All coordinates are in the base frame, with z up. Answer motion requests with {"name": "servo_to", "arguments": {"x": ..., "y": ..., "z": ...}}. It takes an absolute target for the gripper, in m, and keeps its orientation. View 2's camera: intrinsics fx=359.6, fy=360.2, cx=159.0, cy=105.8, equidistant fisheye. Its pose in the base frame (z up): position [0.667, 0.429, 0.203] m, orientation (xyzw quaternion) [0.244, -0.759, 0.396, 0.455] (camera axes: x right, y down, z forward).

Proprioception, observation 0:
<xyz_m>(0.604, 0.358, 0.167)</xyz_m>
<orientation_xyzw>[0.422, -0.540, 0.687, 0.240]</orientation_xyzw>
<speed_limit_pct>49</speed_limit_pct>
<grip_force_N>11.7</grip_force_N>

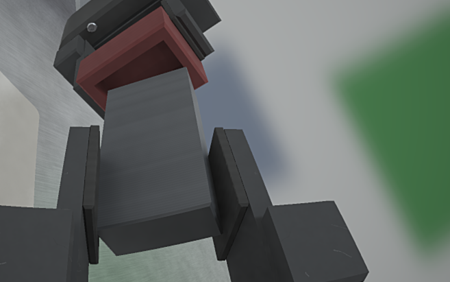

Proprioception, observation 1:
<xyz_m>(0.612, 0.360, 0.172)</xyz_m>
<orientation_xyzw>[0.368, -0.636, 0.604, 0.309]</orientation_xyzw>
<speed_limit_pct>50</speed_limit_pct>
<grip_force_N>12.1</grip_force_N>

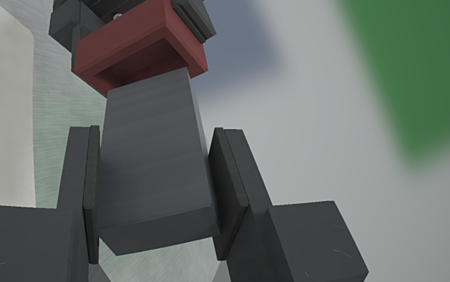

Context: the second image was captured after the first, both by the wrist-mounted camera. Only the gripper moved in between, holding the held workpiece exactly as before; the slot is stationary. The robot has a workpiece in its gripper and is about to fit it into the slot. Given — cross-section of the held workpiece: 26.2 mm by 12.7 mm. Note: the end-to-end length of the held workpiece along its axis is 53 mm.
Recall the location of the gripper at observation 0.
(0.604, 0.358, 0.167)
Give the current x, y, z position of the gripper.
(0.612, 0.360, 0.172)
